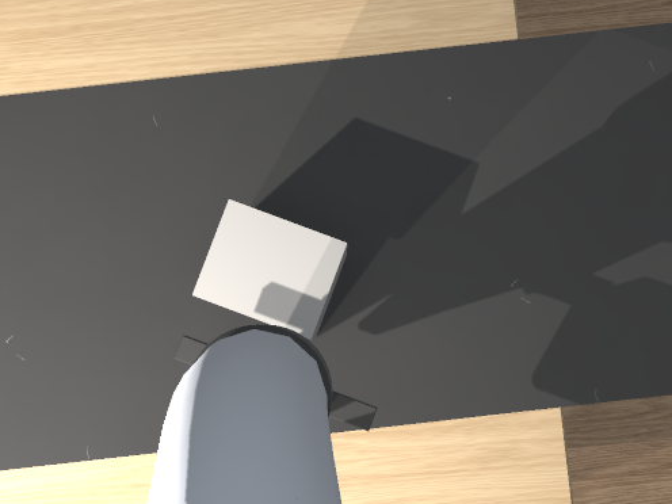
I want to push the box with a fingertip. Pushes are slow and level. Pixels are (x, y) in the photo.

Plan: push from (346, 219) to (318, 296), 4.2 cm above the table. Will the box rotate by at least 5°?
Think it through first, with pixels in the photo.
In the photo, it goes mostly down.
The center of mass is at (275, 273).
The push's line passes right of the center of mass.
Pushing down, right of the center of mass, turns it clockwise.
Answer: Yes.
